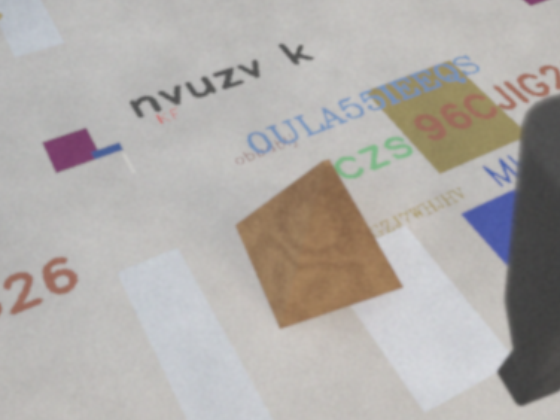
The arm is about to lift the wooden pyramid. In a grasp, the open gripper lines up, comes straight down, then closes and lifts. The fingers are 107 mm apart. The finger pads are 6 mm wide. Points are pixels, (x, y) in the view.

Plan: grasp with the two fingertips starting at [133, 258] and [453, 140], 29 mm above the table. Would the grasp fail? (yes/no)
no
